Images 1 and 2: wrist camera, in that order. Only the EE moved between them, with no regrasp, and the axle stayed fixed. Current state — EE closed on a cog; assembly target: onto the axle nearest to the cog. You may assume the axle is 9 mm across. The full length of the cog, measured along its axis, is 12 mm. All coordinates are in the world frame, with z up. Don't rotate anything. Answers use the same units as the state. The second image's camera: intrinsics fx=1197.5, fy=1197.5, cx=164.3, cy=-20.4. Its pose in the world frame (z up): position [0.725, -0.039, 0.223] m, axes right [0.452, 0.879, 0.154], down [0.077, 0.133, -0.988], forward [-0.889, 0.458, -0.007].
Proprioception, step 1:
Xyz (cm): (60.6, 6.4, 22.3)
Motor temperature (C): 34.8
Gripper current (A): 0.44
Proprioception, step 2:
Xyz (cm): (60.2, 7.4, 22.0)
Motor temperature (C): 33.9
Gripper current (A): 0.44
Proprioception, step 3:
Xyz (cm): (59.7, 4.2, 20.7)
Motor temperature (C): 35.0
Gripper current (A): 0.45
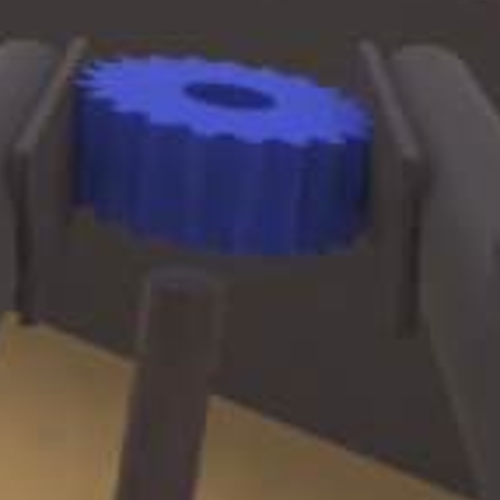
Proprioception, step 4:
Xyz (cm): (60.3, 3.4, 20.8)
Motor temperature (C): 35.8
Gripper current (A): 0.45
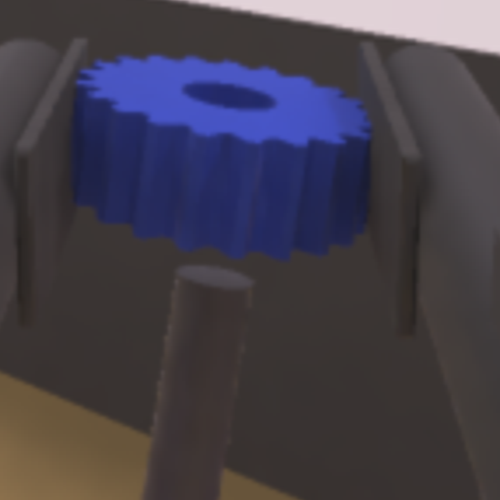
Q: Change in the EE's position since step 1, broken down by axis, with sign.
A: (-0.3, -3.0, -1.5)

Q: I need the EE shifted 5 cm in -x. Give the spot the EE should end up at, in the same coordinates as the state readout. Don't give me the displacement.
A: (55.3, 3.4, 20.8)
